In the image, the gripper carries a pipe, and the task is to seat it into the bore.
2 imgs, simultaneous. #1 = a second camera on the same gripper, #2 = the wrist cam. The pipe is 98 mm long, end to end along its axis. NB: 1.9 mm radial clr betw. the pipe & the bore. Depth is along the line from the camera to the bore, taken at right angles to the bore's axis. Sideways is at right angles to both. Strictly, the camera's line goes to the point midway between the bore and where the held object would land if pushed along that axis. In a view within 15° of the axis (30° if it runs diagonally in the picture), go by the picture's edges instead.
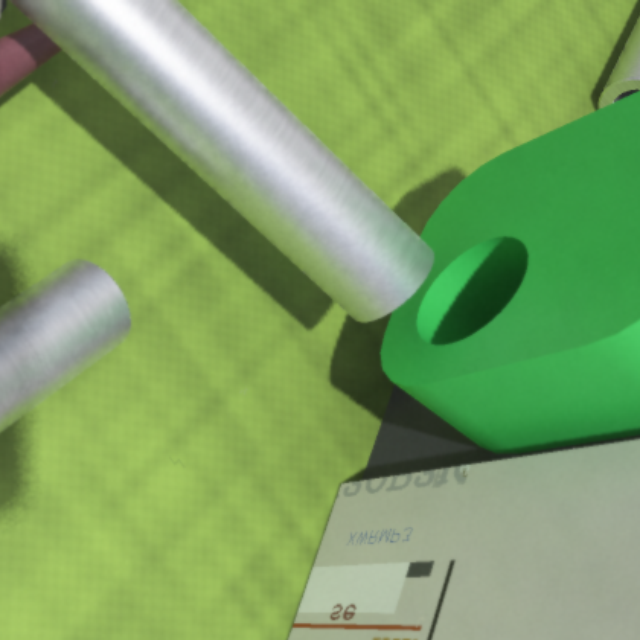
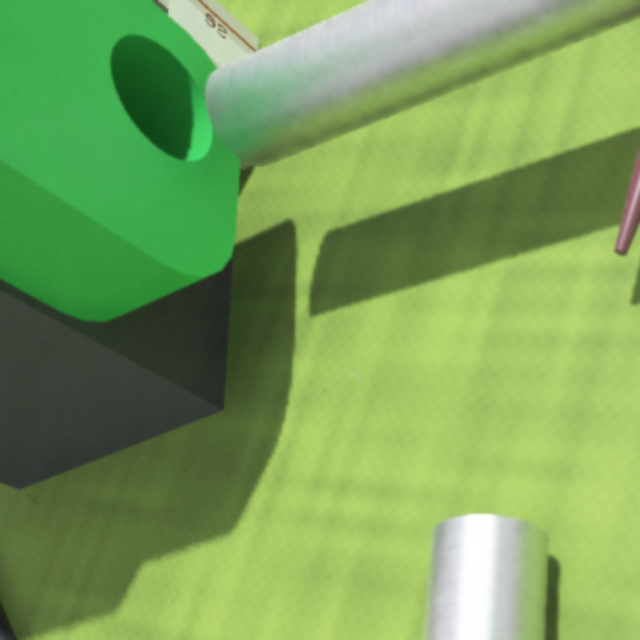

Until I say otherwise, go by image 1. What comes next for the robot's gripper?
Tilt the pipe's rear end 5 degrees down in the image and 3 degrees towards the camera, pivoting on its tip. Move the pipe 5.9 mm up in the image and 6.6 mm towards the camera. Then push it straight in.
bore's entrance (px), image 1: (470, 290)
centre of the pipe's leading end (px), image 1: (391, 283)
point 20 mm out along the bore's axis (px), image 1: (372, 213)
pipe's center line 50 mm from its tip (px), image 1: (152, 57)
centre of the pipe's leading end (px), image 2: (243, 117)
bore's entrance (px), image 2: (163, 98)
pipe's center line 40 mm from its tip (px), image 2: (467, 22)
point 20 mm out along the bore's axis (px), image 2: (271, 40)
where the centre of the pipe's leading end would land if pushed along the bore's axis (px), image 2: (210, 134)
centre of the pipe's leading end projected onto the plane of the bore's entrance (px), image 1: (421, 307)
